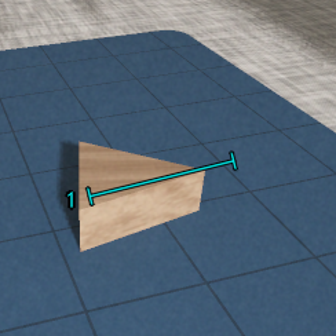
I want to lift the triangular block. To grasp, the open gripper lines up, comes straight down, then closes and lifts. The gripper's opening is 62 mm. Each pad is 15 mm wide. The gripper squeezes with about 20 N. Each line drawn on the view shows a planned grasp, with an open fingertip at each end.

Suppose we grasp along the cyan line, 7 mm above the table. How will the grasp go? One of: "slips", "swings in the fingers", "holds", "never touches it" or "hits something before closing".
hits something before closing
